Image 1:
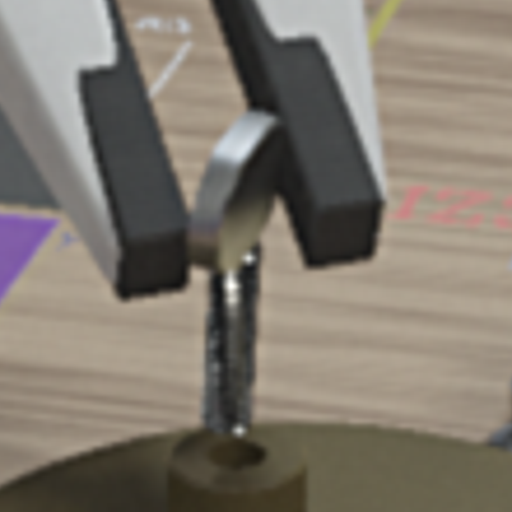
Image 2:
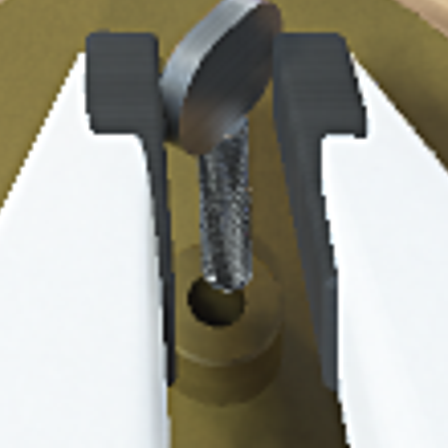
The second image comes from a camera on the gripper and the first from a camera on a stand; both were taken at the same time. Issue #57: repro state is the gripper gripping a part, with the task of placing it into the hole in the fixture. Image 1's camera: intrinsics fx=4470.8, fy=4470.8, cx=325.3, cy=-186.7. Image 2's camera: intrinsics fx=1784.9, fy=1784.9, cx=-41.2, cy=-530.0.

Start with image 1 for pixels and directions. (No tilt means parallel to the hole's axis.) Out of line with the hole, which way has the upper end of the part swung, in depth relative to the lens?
Toward the lens
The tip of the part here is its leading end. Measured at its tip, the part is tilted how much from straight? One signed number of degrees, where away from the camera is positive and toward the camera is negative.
+9.8°
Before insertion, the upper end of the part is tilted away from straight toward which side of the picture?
Right
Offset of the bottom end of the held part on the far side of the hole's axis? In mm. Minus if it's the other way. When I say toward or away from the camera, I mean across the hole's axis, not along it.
-1
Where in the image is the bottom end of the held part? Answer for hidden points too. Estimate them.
(226, 419)
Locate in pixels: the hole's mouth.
(236, 454)
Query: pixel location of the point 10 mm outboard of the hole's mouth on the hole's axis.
(235, 358)
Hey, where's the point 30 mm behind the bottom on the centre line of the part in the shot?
(241, 150)
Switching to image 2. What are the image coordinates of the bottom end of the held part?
(227, 272)
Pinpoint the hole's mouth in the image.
(216, 300)
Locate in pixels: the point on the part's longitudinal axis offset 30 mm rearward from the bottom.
(218, 31)
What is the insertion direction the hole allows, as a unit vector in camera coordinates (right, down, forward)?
[0.09, 0.83, 0.55]
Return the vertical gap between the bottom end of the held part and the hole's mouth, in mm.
4 mm
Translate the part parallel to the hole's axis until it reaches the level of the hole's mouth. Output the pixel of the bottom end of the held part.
(227, 296)
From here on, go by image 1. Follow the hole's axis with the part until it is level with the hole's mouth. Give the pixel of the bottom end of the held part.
(226, 458)
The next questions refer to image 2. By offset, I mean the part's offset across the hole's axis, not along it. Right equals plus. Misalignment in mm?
1 mm
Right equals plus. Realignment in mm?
-1 mm
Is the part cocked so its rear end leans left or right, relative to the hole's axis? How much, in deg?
Left, 1.1°
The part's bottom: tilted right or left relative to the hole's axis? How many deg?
Right, 1.1°
